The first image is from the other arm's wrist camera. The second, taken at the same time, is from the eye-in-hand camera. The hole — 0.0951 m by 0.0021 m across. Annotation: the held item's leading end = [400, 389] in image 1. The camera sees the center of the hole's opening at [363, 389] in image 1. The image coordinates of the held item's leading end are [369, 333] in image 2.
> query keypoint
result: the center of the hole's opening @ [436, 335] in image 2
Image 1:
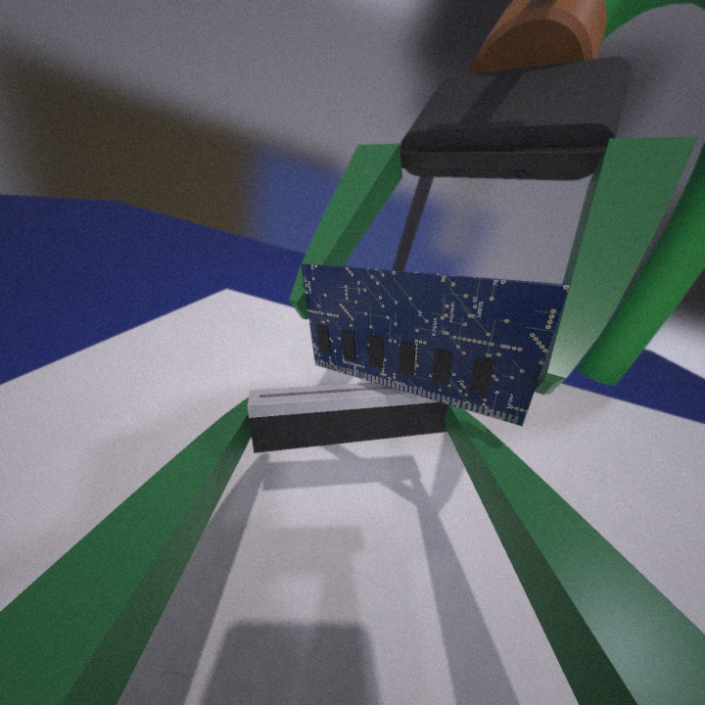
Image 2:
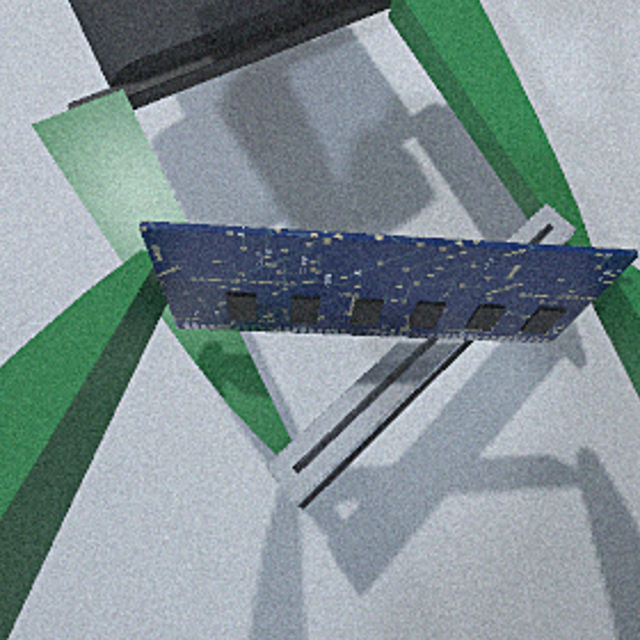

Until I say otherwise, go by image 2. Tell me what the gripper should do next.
Tilt the held item's back end 4.4° left and 5.6° closer to the camera, pivoting on its leading end. Twist it 42.9° counterclockwise, as seen from its back end. Shift the held item 16.9 mm right and 5.2 mm farther from the camera. Then slide it straight in.
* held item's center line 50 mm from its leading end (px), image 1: [405, 276]
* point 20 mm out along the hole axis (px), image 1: [367, 352]
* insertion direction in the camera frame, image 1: [-0.07, 0.88, 0.47]
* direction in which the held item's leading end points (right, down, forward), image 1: [0.05, 0.87, 0.49]
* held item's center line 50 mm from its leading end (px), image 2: [398, 242]
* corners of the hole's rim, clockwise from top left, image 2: [298, 461], [544, 226], [550, 231], [303, 468]
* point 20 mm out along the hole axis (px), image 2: [444, 313]
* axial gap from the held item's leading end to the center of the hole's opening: 6.6 mm
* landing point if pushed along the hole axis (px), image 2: [369, 340]
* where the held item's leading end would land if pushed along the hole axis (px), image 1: [398, 401]
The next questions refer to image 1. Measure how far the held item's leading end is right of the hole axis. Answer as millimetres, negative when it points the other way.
16.9
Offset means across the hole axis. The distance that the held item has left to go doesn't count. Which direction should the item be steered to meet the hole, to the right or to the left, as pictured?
It should be steered to the left.
